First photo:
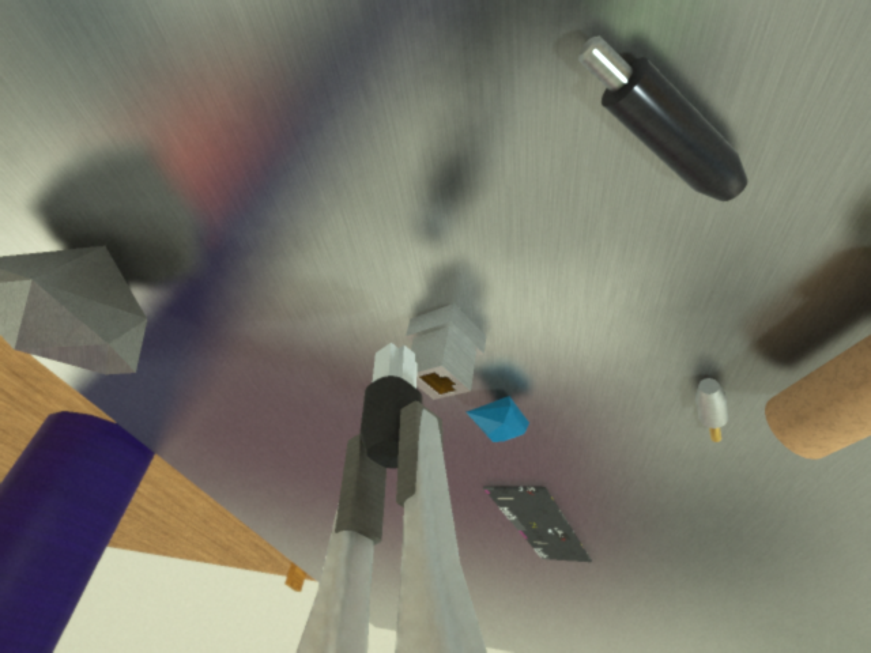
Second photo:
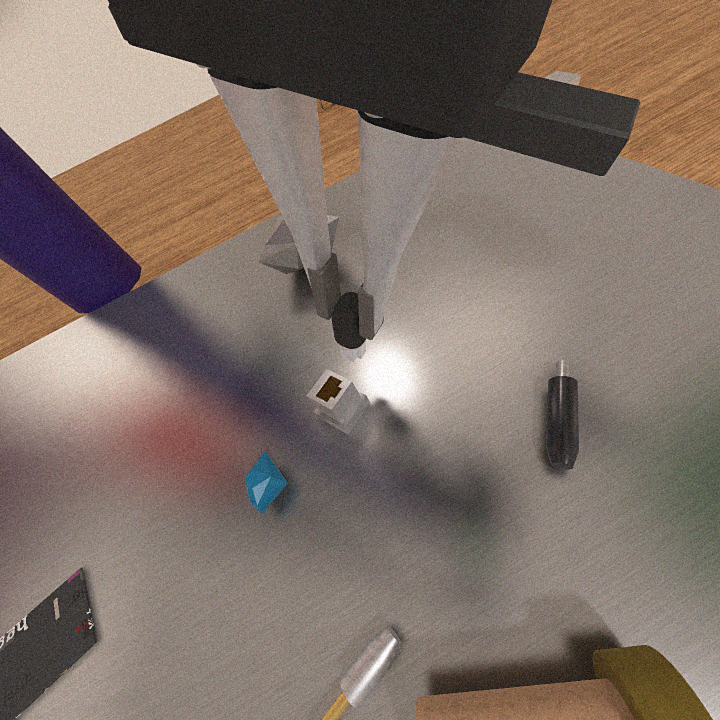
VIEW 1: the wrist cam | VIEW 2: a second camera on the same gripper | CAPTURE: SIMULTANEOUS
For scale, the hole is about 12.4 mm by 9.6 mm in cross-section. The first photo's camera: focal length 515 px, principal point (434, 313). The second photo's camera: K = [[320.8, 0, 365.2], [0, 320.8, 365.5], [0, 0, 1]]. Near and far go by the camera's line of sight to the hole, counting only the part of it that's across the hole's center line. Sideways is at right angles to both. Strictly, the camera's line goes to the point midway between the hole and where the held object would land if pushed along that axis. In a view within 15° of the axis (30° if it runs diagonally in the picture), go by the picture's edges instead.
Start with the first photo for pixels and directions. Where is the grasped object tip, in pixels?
(396, 357)

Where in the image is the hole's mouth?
(437, 383)

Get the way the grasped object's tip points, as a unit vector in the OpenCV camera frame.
[-0.01, -0.64, 0.77]

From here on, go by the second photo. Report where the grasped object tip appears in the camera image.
(353, 350)

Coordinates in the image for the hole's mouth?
(328, 388)

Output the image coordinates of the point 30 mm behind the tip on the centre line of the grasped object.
(351, 312)

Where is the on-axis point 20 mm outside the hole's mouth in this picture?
(312, 365)

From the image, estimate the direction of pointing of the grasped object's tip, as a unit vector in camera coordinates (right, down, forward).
[0.00, 0.47, 0.88]

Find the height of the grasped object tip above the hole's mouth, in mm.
3.3 mm

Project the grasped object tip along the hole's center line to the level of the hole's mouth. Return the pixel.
(355, 354)

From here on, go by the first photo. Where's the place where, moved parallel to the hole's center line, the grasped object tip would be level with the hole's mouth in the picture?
(398, 348)

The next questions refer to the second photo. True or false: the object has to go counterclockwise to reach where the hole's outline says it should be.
False.

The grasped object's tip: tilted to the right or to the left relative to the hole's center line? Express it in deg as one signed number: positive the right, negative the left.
-10

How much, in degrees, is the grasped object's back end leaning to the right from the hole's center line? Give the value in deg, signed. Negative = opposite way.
10

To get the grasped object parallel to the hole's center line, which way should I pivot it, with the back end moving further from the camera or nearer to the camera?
further

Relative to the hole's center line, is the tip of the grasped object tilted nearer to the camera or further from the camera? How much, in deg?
further, 12°

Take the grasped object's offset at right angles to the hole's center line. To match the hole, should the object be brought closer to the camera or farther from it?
Closer
